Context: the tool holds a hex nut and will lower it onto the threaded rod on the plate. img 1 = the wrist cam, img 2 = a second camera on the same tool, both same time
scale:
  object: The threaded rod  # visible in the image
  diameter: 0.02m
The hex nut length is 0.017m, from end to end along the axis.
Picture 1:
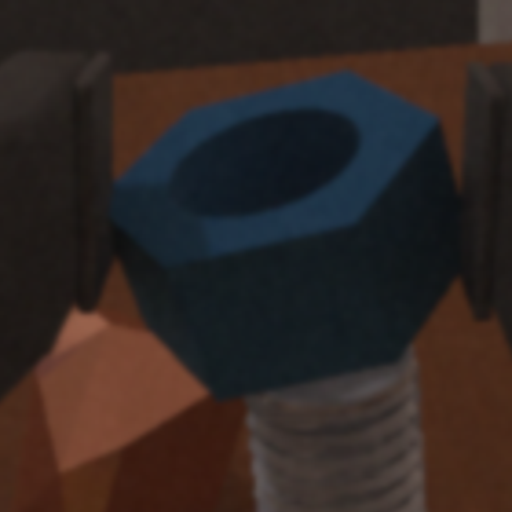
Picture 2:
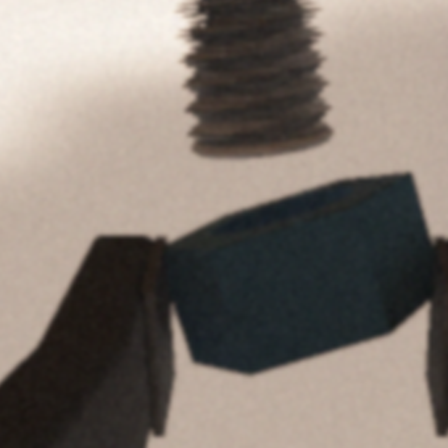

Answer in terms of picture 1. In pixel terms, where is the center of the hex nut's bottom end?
x=308, y=292
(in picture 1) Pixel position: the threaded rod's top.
x=329, y=355
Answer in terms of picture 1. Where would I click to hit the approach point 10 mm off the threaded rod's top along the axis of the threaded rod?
x=323, y=277
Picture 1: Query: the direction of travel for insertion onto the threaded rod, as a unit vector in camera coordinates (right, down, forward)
[0.08, 0.90, 0.42]
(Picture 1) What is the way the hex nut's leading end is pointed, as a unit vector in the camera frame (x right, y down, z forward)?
[0.27, 0.83, 0.49]
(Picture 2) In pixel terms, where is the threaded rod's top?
x=262, y=145
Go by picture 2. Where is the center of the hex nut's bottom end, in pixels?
x=281, y=210
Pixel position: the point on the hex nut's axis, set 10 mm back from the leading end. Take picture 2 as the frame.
x=303, y=279
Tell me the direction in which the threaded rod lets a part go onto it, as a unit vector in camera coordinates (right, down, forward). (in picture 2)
[-0.10, -0.94, -0.31]
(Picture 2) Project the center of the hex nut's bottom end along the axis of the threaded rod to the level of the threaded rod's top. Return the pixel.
x=275, y=145
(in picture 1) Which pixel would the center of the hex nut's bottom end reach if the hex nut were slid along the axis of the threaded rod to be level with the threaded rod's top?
x=314, y=362
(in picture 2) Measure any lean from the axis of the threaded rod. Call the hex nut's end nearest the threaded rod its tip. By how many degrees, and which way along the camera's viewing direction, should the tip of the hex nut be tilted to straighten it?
5.8° toward the camera
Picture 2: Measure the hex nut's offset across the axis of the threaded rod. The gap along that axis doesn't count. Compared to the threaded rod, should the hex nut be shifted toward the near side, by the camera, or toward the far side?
Toward the far side, 1.2 mm.
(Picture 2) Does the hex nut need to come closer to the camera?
No.
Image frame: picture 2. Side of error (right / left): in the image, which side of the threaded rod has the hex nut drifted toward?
Right
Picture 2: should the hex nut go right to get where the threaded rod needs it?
no
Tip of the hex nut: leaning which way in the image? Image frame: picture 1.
Right
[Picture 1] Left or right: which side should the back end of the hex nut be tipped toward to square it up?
Right
